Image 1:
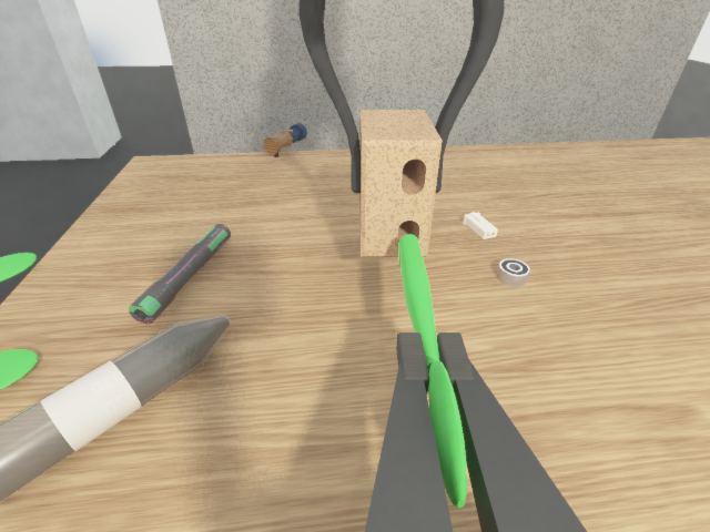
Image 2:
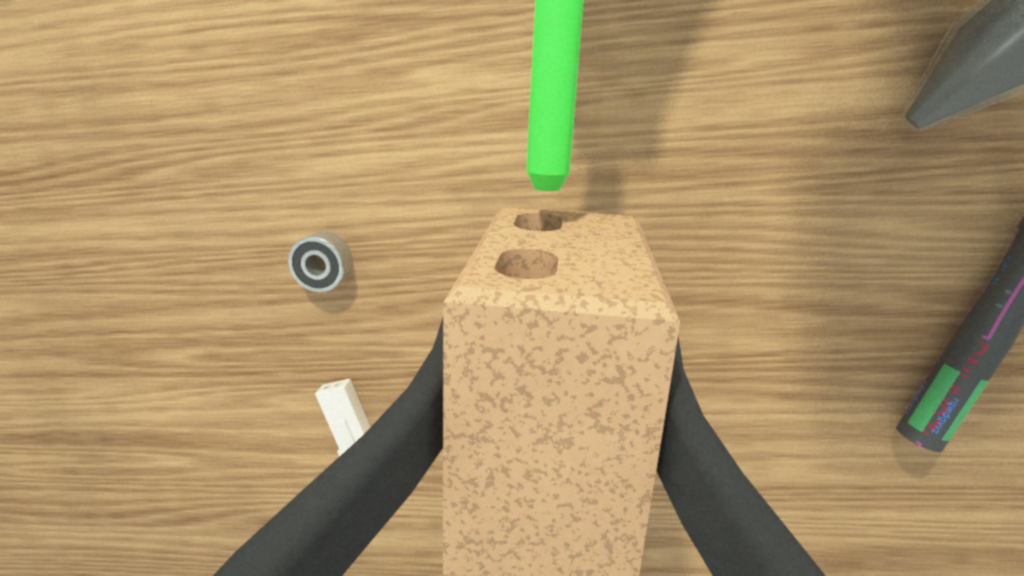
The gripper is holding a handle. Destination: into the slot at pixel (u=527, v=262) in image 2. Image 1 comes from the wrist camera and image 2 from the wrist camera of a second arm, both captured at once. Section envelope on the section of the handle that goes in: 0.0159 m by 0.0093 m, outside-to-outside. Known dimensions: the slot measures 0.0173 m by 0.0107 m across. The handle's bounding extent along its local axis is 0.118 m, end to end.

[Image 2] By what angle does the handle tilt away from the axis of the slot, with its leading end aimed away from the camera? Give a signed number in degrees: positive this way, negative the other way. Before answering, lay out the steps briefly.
If it were straight, the handle would be seen about 80° from end-on
It's seen about 80° from end-on
Its tail end leans 80 - 80 = 0°
Answer: 0

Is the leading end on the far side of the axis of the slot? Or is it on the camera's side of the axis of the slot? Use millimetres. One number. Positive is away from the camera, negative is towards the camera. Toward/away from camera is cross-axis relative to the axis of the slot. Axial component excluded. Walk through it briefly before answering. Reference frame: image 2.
Image 2: leading end at (547, 187), slot at (527, 262)
Image 1: leading end at (407, 244), slot at (413, 177)
Let g be the gap along the axis, d the offset away from image 2's camera, and s the offset to the right in image 2
s ≈ 3.0 mm
In image 2 it looks 16.9 mm out along the axis: 0.95 g + 0.31 d = 16.9
In image 1 it looks 29.3 mm out along the axis: 0.4 g + 0.87 d - 0.29 s = 29.3
Solving: g = 7.6 mm, d = 31.2 mm
Answer: 31.2

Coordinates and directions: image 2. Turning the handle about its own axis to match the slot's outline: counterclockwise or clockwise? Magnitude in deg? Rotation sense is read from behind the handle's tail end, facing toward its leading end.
clockwise, 1 degree

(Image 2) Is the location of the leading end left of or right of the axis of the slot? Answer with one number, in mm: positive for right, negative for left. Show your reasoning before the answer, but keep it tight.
Leading end at (547, 187), slot at (527, 262)
Gap along the axis ≈ 7.8 mm
Pushed straight in, it lands at (544, 221)
Its miss has a component of 14.8 px right
Scale that way ≈ 4.99 px/mm
Offset = 14.8 / 4.99 = 3.0 mm
Answer: 3.0
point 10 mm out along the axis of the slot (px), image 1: (416, 186)
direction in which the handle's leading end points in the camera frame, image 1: [0.00, -0.57, 0.82]
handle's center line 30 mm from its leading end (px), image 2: (557, 39)
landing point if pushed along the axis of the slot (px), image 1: (405, 236)
